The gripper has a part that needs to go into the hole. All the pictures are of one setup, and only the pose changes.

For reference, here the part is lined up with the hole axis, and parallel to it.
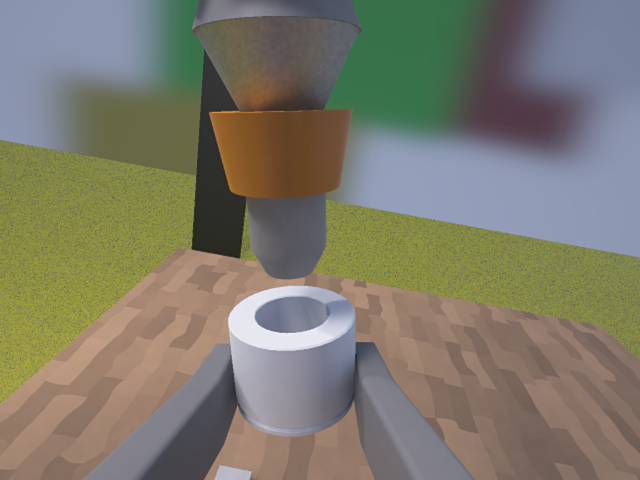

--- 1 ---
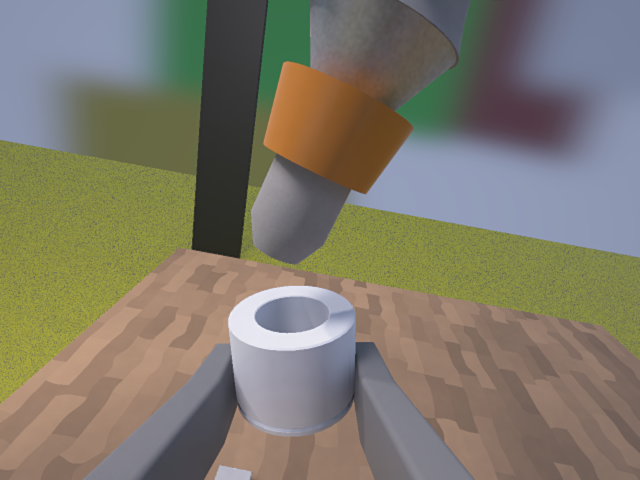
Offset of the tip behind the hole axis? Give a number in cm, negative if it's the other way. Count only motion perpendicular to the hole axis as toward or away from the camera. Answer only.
-0.4

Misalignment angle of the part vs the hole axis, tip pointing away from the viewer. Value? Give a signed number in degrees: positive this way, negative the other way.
-2
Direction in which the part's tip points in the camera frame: [-0.43, 0.88, 0.21]
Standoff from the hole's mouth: 1.9 cm

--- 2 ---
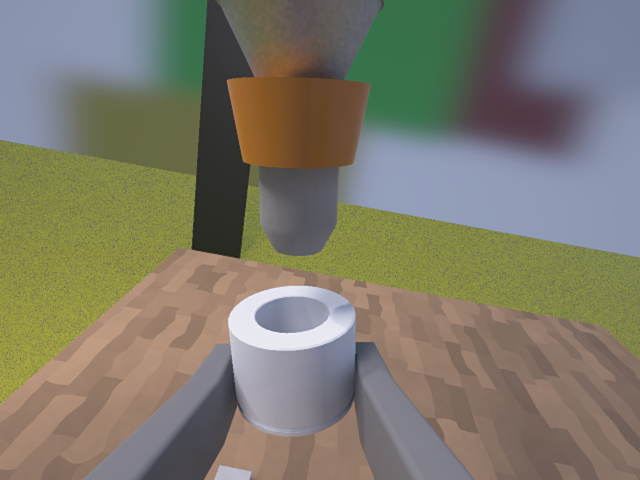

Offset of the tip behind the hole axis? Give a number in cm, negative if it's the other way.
0.0

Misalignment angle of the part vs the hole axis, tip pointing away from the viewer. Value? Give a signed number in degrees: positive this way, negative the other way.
-1
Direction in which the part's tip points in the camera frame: [-0.02, 0.95, 0.30]
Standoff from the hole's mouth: 1.8 cm

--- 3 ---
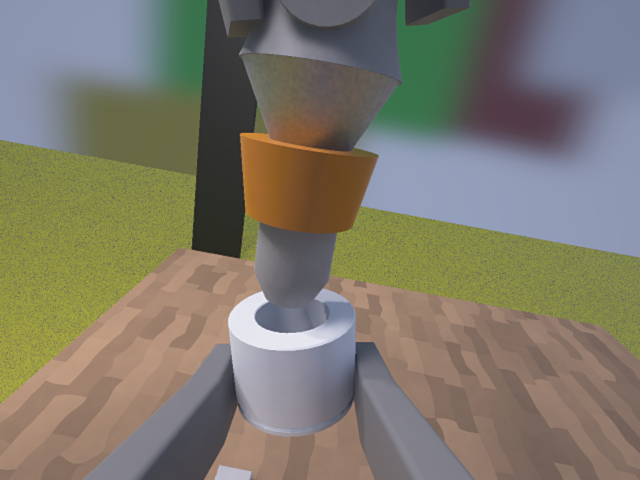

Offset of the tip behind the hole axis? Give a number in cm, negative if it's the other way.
-0.2

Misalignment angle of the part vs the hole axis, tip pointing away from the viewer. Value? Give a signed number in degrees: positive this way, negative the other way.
-1
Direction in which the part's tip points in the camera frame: [-0.15, 0.94, 0.29]
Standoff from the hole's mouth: 0.6 cm

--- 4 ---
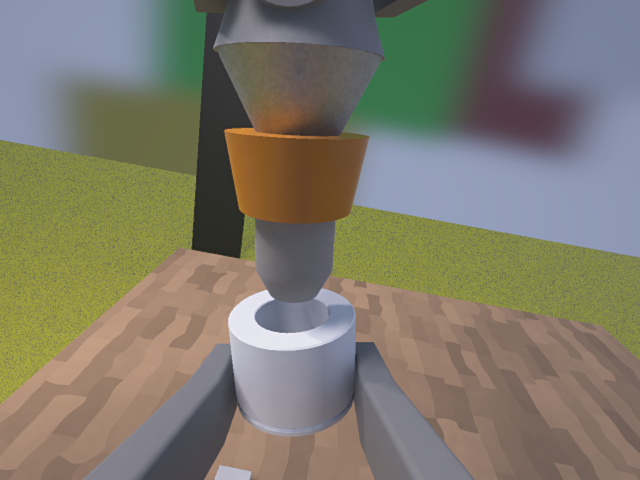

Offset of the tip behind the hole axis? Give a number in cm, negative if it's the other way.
-0.3

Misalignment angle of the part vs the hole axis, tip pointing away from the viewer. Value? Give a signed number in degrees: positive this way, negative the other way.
0
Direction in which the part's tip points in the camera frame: [-0.05, 0.95, 0.31]
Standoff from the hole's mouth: 0.8 cm

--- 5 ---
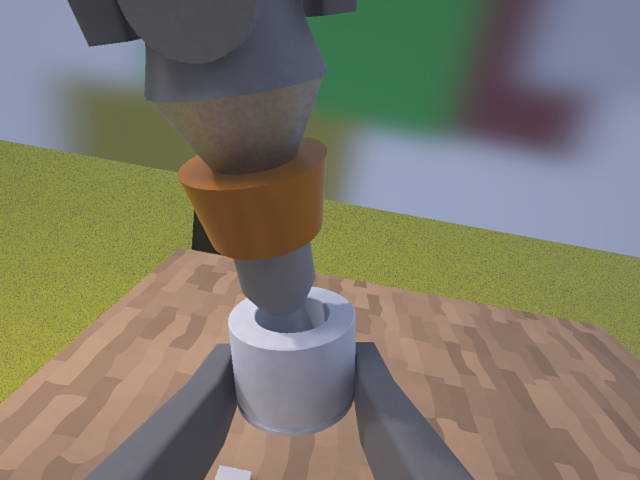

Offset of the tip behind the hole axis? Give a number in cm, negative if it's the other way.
0.0

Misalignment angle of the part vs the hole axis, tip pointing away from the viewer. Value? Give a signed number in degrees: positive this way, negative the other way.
11
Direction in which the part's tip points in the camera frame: [0.11, 0.86, 0.50]
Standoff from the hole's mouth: 0.4 cm

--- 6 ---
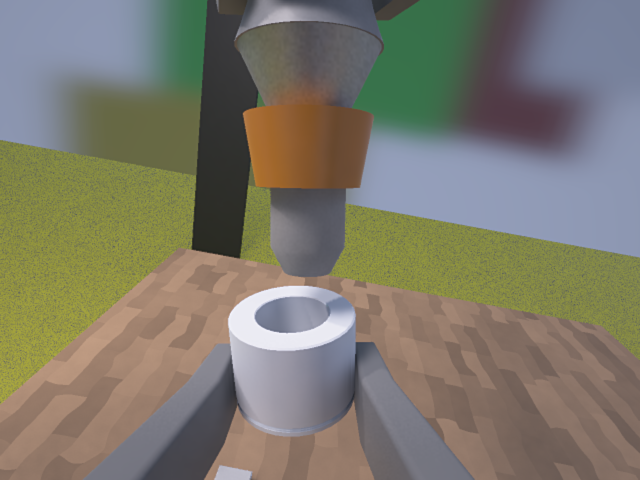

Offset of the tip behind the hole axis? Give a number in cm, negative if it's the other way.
0.1

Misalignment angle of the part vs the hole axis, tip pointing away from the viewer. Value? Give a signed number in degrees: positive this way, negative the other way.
-10
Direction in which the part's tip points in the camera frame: [-0.01, 0.99, 0.16]
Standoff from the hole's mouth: 1.1 cm
